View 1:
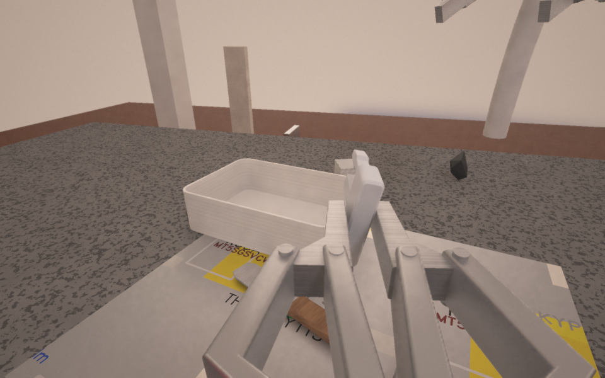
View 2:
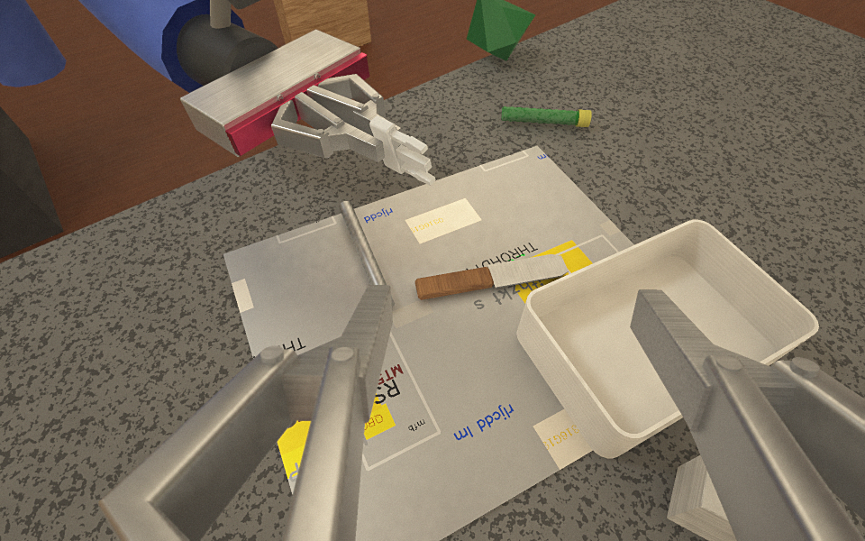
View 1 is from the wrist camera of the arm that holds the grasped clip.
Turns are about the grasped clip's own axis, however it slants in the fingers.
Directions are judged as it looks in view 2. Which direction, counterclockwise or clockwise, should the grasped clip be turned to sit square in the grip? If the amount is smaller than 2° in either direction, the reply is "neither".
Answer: clockwise
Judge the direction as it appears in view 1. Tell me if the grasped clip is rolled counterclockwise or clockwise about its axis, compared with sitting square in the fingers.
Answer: clockwise
